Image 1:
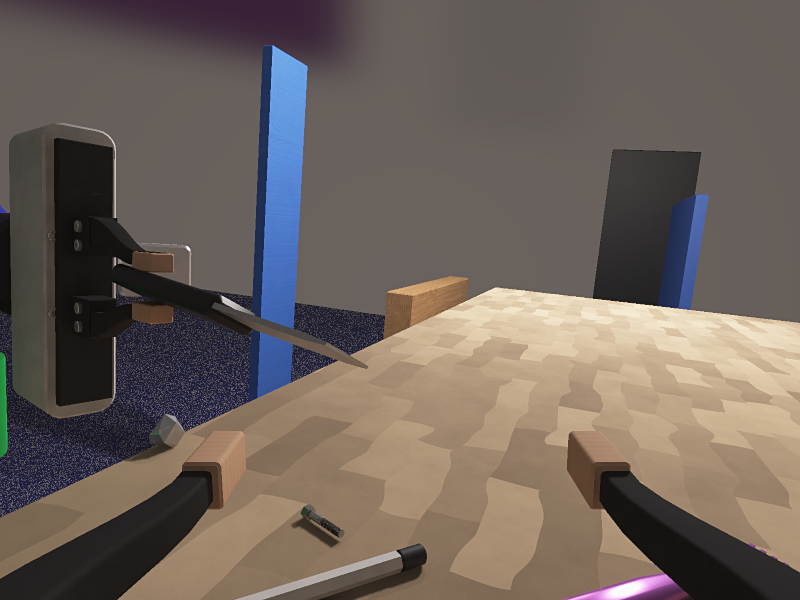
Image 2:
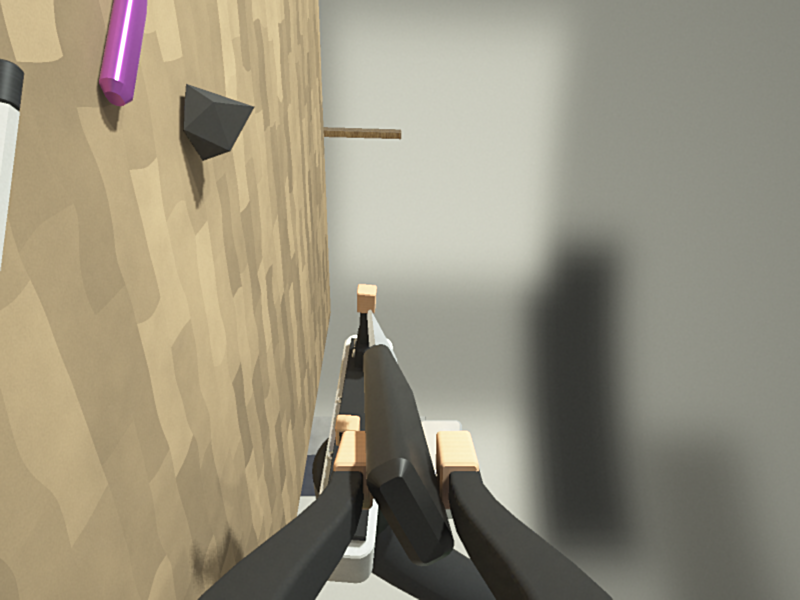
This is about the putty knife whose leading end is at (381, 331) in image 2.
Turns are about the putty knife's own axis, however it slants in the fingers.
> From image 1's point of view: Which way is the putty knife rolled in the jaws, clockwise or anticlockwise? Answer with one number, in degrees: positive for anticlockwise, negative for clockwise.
-27
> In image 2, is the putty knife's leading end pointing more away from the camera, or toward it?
away
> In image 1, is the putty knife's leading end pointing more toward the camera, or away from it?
toward
